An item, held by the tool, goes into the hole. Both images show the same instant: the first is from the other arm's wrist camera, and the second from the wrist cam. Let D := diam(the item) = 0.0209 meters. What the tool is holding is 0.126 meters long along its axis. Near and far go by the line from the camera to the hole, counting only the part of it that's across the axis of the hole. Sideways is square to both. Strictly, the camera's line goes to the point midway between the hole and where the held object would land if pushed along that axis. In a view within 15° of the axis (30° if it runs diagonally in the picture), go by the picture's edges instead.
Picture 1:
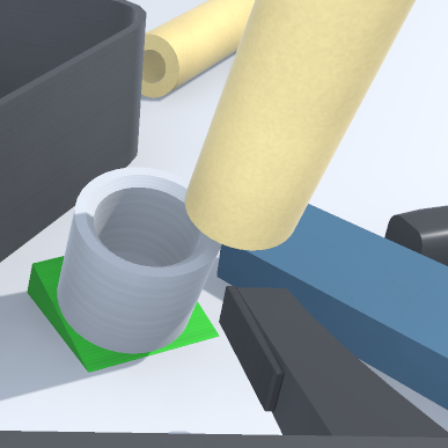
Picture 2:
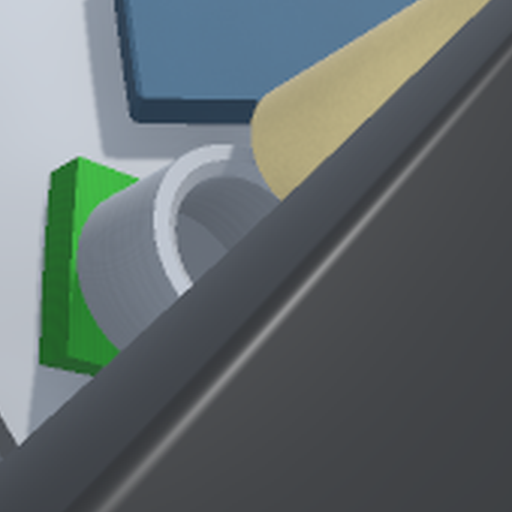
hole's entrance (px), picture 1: (149, 219)
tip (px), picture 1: (240, 208)
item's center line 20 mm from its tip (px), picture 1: (277, 124)
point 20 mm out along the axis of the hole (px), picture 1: (175, 139)
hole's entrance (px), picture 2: (252, 247)
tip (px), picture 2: (315, 155)
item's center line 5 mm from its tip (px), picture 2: (336, 144)
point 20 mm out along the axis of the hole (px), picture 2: (335, 209)
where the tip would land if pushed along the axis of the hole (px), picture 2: (294, 166)
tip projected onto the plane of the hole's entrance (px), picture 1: (231, 228)
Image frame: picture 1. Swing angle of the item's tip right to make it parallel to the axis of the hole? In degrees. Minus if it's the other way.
0
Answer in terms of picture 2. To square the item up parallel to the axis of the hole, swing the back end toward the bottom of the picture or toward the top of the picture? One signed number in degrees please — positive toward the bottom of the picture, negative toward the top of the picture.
0
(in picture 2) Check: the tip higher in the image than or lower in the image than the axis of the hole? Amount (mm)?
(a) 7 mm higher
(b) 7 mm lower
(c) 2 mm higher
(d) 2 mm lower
a
